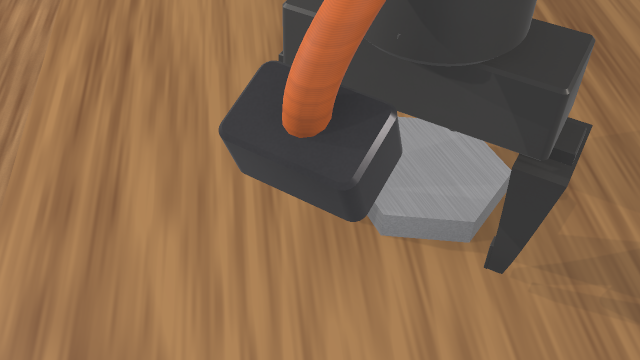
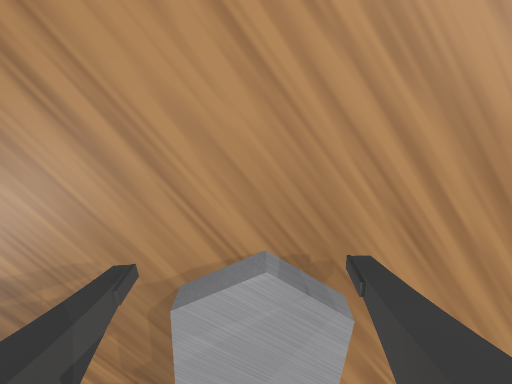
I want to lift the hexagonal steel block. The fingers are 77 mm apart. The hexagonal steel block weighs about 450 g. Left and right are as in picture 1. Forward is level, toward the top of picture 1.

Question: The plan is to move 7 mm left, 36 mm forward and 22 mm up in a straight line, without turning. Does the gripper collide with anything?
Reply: No.
